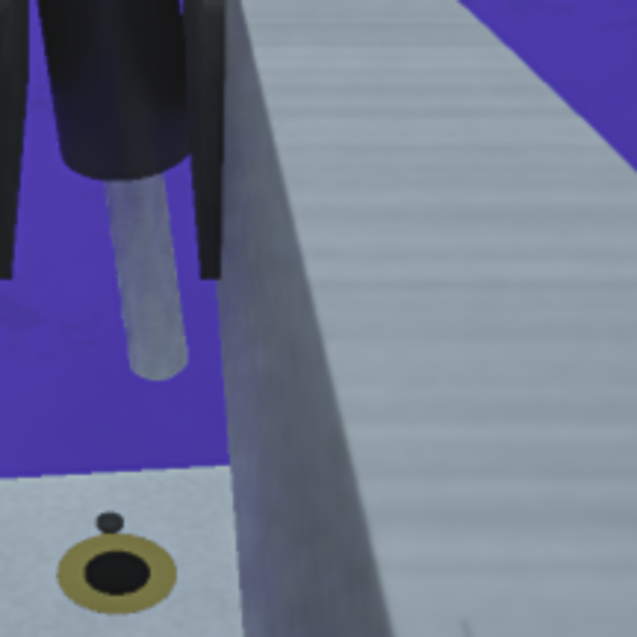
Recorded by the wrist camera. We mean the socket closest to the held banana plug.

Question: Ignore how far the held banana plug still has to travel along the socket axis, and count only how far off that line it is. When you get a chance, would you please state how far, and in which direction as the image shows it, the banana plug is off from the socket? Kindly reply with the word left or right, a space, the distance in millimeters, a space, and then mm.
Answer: right 2.9 mm

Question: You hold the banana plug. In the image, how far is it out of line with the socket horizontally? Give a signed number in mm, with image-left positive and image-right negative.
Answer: -2.9 mm

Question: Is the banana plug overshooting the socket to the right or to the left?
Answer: right

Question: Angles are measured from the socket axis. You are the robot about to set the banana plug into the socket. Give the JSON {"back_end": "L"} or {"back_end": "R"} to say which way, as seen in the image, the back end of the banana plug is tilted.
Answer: {"back_end": "L"}

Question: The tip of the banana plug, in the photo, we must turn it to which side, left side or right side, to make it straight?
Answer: left

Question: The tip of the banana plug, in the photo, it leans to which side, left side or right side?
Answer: right

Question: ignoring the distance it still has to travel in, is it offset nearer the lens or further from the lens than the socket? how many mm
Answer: further from the lens, 2.5 mm

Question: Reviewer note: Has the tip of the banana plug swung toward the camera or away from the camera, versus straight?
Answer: The tip has swung 4° away from the camera.

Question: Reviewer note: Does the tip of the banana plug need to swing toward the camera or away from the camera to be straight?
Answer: The tip needs to swing 4° toward the camera.

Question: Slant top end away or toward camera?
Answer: away
